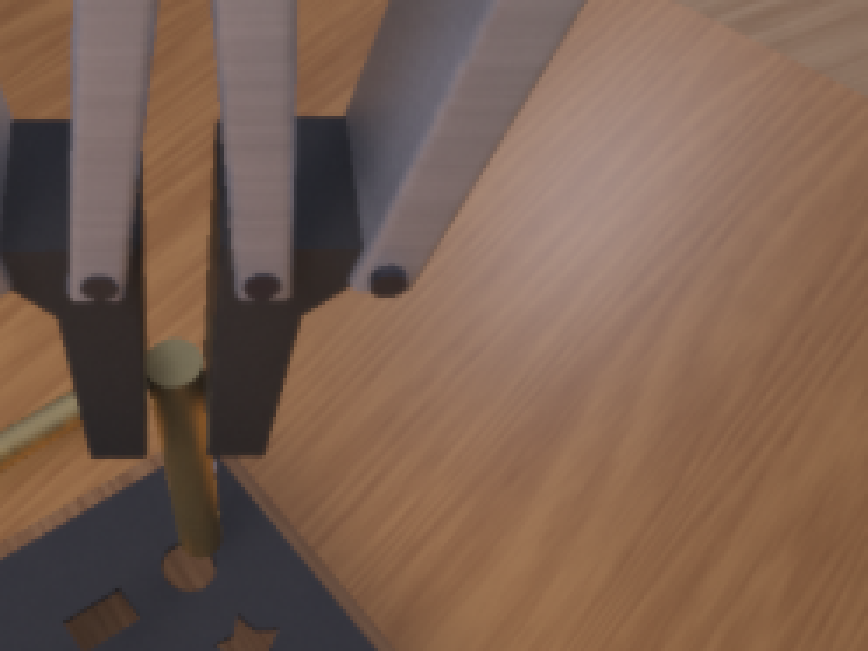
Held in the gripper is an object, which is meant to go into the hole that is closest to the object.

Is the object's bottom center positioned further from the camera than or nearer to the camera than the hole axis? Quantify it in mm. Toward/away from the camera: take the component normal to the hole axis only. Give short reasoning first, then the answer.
Bottom at (200, 537), hole at (189, 565)
Gap along the axis ≈ 4.3 mm
Pushed straight in, it lands at (198, 546)
Its miss has a component of 20.5 px further from the camera
Scale that way ≈ 4.24 px/mm
Offset = 20.5 / 4.24 = 4.8 mm
Answer: 4.8 mm further

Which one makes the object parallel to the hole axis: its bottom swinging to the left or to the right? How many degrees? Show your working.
Bottom at (200, 537)
50 mm back along its center line: (182, 421)
If it were straight, that would be at (227, 410)
The difference has a component of 41.3 px to the left
At about 5.79 px/mm, that's 41.3 / 5.79 = 7.1 mm
Its top leans asin(7.1 / 50) = 8° that way, so its bottom points to the right
Answer: 8° left

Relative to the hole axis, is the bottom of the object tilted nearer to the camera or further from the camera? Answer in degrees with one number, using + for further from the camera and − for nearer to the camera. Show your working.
Bottom at (200, 537)
50 mm back along its center line: (182, 421)
If it were straight, that would be at (227, 410)
The difference has a component of 17.8 px nearer to the camera
At about 4.85 px/mm, that's 17.8 / 4.85 = 3.7 mm
Its top leans asin(3.7 / 50) = 4° that way, so its bottom points further from the camera
Answer: 4
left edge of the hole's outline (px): (163, 559)
